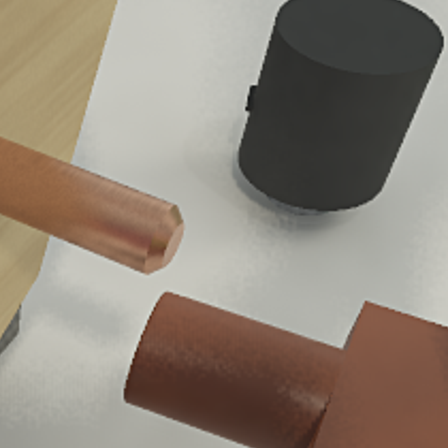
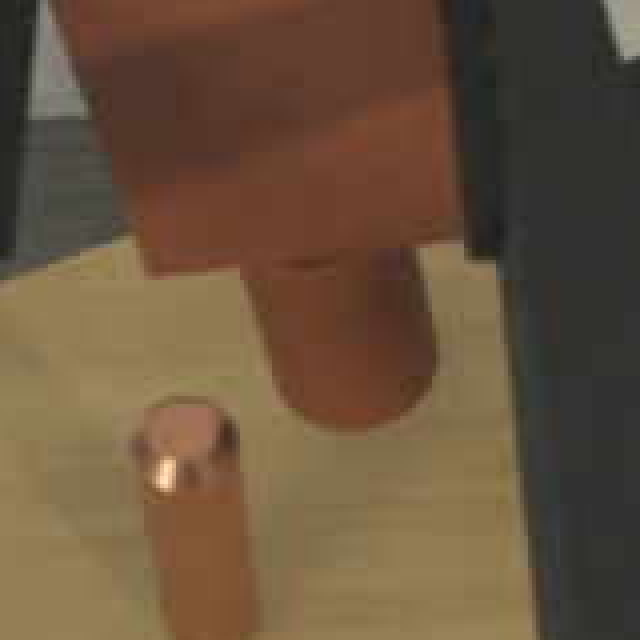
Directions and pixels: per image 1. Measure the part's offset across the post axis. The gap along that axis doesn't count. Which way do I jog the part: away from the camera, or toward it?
away
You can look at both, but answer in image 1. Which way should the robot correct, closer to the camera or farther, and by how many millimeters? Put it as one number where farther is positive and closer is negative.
+9.2 mm
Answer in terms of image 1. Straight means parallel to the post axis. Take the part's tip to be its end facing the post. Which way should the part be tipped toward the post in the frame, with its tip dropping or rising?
rising
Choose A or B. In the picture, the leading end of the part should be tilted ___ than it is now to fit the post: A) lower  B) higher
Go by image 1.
B
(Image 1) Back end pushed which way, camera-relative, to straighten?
Toward the camera.
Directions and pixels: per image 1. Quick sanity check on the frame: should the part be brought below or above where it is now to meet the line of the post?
Above
